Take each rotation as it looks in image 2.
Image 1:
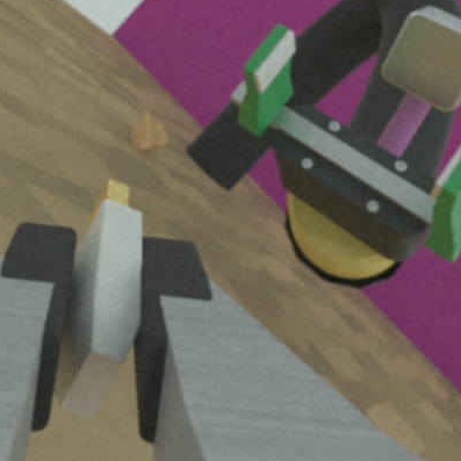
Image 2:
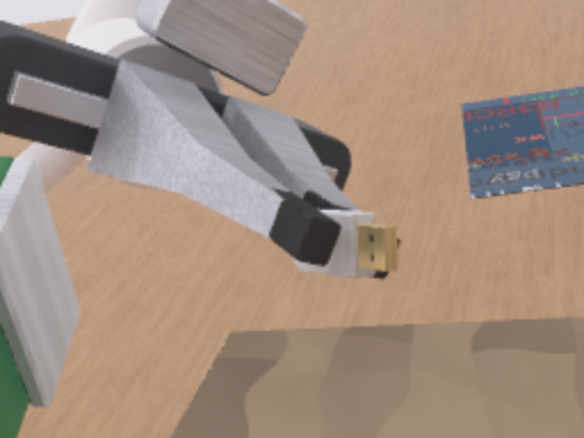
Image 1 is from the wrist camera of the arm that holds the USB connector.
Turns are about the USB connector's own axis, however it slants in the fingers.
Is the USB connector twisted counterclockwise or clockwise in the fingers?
Counterclockwise
